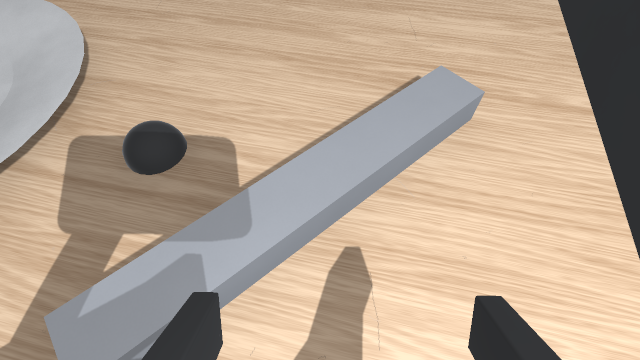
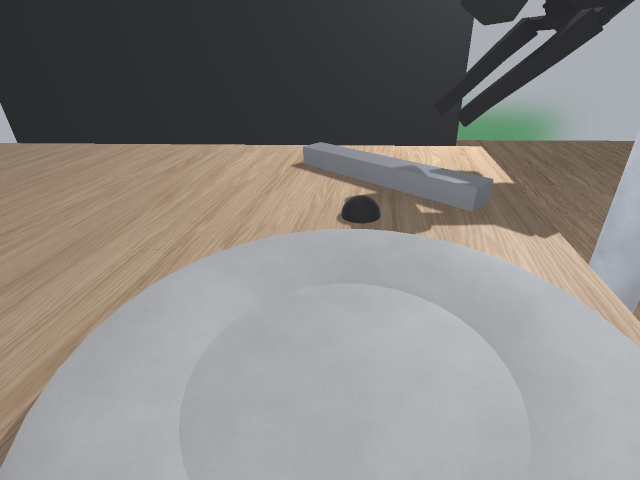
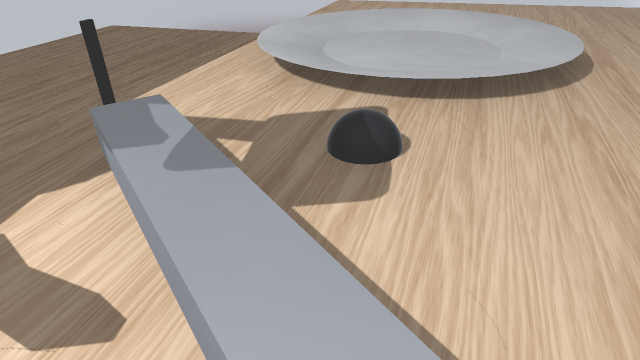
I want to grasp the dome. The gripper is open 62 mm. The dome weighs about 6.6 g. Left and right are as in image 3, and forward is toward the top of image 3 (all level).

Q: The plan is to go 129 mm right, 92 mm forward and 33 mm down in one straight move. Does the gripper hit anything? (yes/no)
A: no
